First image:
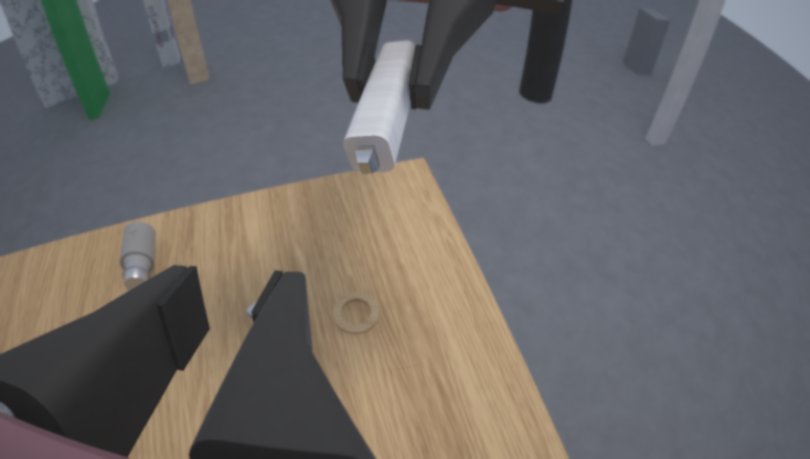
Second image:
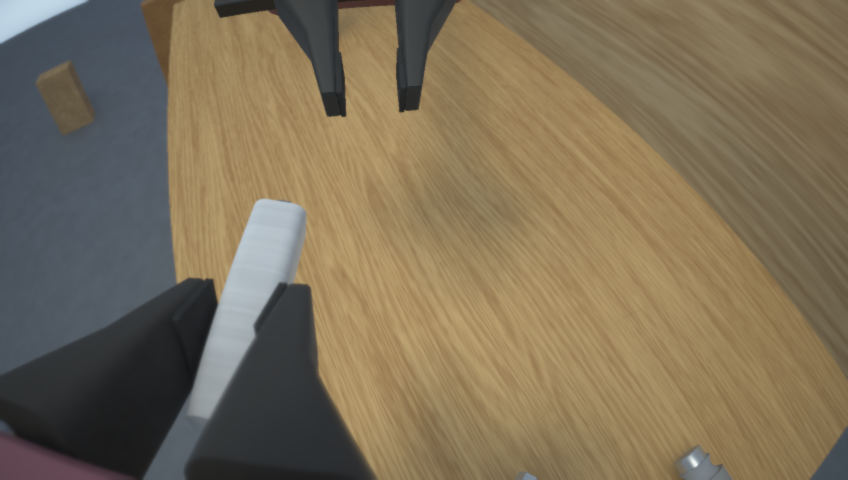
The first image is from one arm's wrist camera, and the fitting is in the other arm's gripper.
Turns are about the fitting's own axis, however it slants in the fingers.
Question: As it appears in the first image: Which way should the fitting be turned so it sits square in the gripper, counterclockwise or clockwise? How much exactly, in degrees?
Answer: Clockwise, 12°

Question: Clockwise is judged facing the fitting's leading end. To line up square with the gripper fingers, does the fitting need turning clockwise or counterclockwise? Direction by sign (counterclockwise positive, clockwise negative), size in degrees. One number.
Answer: -12

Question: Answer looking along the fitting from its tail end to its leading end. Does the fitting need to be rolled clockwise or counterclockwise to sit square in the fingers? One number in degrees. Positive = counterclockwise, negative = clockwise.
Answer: 12

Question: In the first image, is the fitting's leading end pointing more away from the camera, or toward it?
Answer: Toward

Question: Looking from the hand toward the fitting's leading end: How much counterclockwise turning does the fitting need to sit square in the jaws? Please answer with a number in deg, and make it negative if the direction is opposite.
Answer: 12
